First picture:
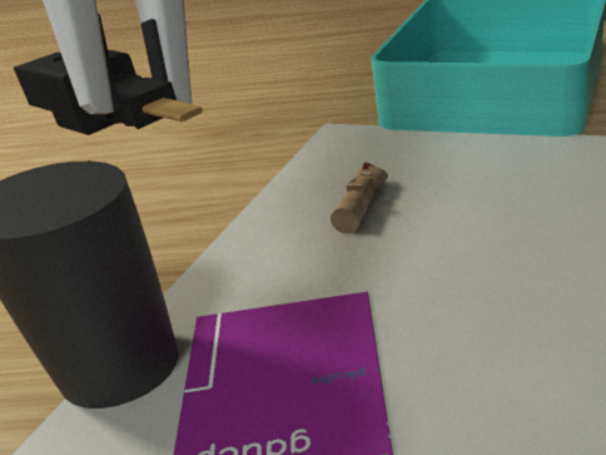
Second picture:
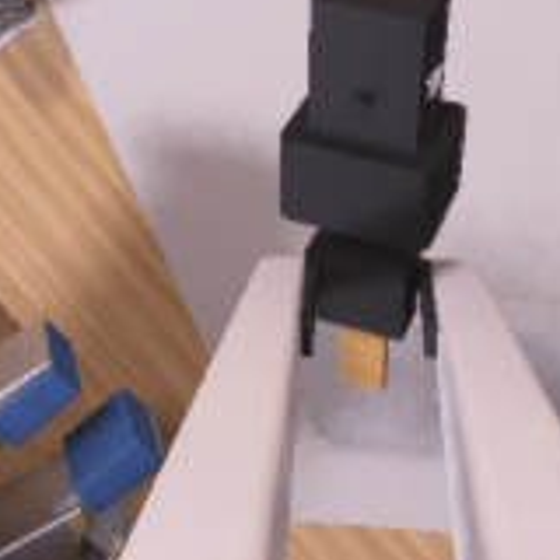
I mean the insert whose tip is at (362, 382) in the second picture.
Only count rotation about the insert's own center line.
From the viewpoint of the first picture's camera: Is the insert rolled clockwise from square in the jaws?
no
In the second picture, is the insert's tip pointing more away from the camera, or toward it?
away
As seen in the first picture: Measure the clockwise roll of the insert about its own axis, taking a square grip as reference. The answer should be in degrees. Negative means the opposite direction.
-19
